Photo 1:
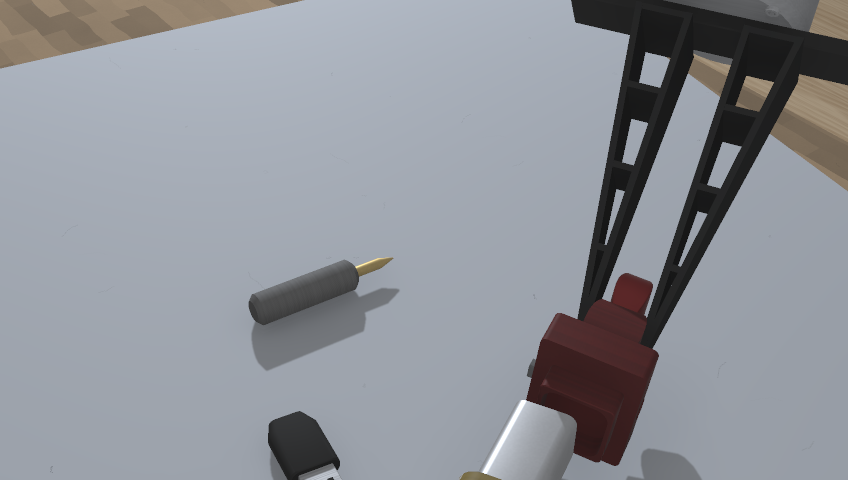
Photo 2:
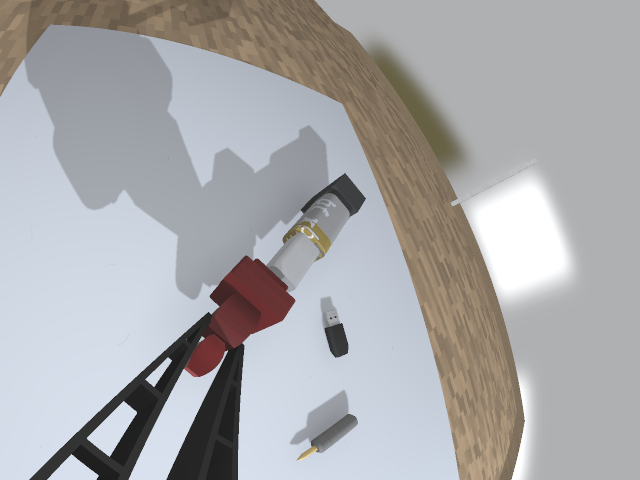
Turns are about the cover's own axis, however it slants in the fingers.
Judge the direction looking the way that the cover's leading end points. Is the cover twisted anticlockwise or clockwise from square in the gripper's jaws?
Anticlockwise

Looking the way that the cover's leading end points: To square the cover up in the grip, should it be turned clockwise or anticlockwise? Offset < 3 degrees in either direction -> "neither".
Clockwise

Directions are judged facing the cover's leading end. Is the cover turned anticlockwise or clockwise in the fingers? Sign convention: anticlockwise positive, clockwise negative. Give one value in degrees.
-6
